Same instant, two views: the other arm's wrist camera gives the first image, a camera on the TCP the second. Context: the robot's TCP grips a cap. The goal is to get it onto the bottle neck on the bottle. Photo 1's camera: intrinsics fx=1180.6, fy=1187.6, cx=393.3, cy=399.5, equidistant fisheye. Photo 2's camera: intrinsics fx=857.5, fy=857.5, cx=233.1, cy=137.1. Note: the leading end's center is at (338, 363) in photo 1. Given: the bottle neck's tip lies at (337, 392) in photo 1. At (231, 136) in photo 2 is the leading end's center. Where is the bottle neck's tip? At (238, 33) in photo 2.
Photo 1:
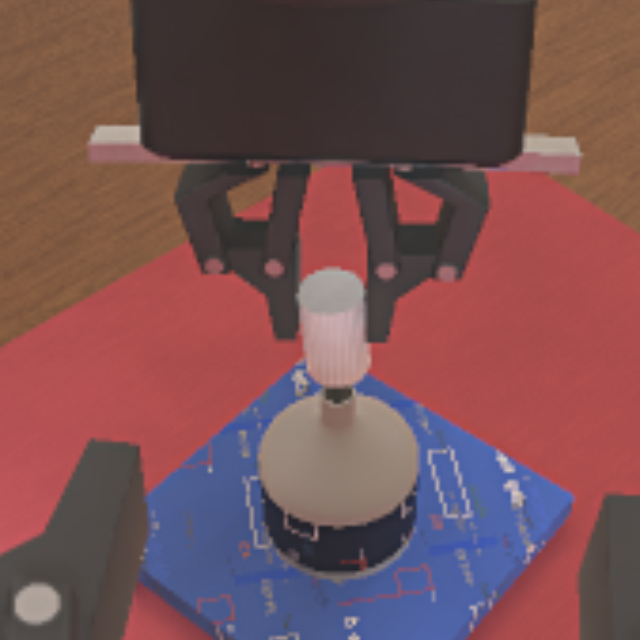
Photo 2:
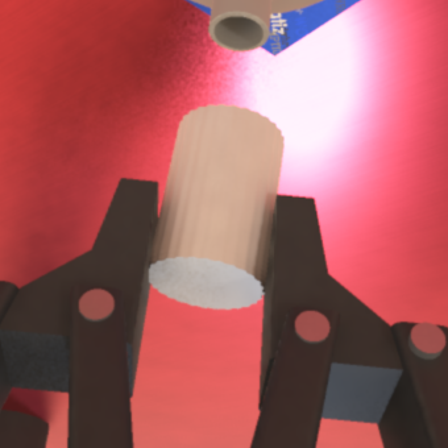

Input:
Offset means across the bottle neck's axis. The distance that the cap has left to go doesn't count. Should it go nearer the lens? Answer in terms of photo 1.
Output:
No
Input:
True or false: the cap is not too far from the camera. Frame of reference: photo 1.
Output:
True
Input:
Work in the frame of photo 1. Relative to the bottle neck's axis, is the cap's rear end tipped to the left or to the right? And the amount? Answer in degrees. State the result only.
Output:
4° left
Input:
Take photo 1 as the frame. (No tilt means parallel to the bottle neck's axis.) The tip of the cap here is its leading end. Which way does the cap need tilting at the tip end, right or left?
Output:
Left
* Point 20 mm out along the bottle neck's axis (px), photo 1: (337, 343)
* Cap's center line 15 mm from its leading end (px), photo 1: (334, 324)
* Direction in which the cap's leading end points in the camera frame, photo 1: [0.04, 0.67, 0.74]
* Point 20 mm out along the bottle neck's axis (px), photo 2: (228, 127)
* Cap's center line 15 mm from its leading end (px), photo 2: (217, 214)
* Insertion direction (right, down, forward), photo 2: [0.08, -0.83, 0.56]
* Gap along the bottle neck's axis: 17.8 mm
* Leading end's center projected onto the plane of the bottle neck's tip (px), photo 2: (240, 53)
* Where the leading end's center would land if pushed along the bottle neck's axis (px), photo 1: (338, 406)
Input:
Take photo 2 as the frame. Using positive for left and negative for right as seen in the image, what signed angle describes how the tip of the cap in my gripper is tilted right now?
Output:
-4°
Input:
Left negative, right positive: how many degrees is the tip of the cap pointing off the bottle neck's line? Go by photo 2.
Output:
4°
